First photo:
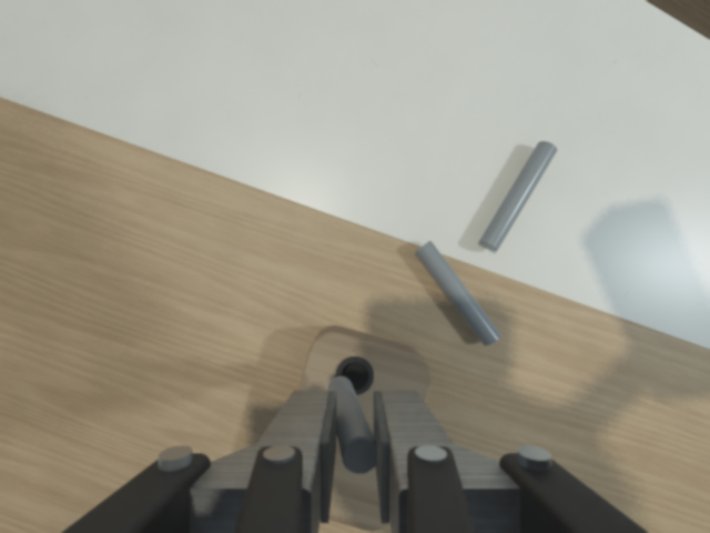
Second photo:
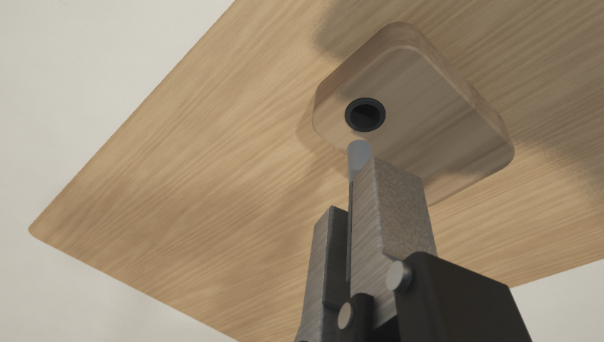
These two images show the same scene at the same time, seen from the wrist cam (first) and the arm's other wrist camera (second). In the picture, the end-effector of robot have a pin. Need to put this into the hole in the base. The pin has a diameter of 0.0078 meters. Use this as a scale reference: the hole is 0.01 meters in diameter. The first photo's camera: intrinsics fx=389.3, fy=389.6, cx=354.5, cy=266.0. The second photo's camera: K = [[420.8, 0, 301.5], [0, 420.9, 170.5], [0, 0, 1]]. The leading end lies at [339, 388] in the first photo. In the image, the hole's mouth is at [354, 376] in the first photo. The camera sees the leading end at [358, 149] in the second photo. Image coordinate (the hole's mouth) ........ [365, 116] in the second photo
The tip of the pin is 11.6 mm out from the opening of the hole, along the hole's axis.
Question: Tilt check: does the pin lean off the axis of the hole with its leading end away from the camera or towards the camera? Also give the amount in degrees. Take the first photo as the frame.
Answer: away, 1°
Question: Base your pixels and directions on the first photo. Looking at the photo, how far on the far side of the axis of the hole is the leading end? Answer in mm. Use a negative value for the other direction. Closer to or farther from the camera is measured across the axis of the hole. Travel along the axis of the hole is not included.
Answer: 1
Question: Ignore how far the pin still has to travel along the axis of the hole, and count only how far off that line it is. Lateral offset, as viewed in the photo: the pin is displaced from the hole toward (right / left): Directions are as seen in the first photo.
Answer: Left
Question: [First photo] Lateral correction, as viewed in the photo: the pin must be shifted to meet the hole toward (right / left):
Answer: Right
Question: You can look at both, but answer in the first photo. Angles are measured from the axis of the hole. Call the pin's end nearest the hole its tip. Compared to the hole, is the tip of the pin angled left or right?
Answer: Left.
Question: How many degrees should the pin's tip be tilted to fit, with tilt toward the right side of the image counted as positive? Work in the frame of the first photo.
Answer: 8°
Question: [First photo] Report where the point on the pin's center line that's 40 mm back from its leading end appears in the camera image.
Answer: [357, 445]
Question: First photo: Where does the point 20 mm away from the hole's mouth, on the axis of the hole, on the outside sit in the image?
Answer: [354, 395]
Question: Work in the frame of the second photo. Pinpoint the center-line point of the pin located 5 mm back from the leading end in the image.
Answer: [359, 158]
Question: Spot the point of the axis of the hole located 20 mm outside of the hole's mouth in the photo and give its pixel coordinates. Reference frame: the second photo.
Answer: [365, 156]
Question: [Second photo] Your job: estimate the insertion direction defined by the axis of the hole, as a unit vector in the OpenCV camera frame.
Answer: [0.11, -0.68, 0.72]
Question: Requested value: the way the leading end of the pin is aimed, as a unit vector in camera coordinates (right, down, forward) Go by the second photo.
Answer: [0.05, -0.59, 0.80]
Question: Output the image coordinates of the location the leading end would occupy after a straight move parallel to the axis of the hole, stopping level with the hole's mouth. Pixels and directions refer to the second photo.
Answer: [359, 127]
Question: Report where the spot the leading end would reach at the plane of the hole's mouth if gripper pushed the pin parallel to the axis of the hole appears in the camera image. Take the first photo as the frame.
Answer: [341, 378]
